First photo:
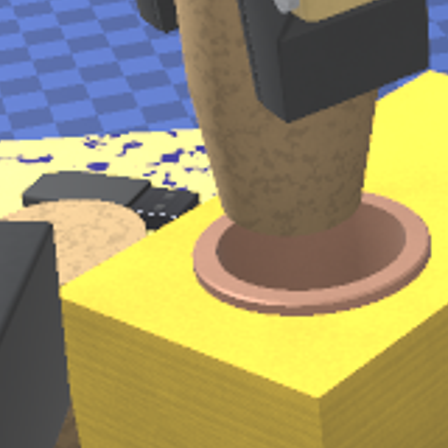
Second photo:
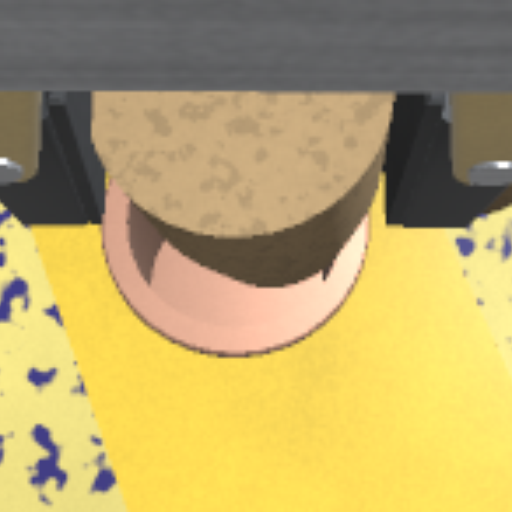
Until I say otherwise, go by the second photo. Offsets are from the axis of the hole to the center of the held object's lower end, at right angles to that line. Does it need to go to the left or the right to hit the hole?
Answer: left

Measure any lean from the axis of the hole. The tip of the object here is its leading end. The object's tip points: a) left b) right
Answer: b
